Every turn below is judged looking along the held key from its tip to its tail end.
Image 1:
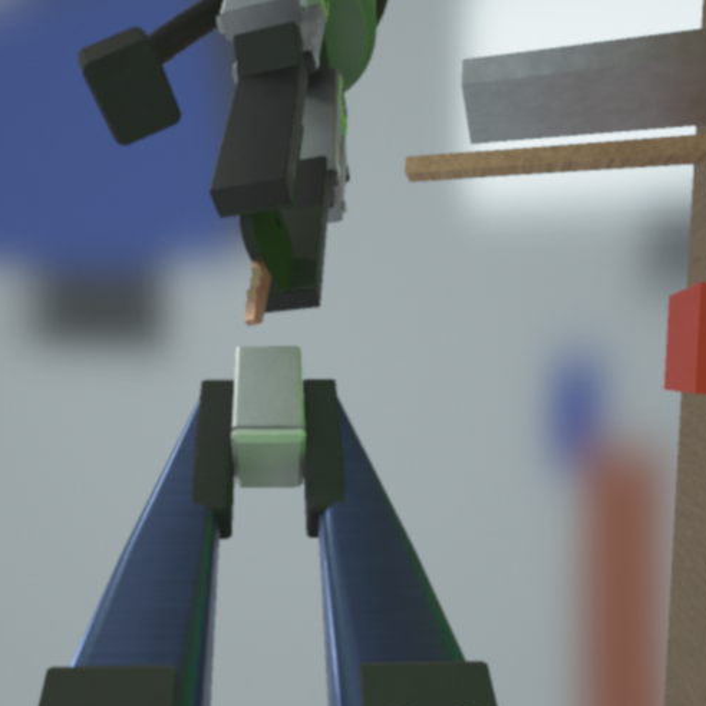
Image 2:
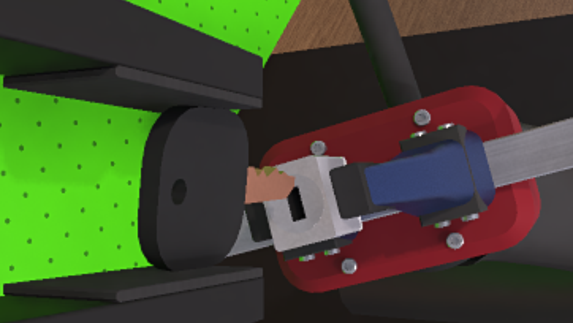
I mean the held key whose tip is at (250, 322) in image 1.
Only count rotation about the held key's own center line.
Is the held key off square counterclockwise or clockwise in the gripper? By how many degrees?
counterclockwise, 8.2°
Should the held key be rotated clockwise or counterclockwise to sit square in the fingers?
clockwise
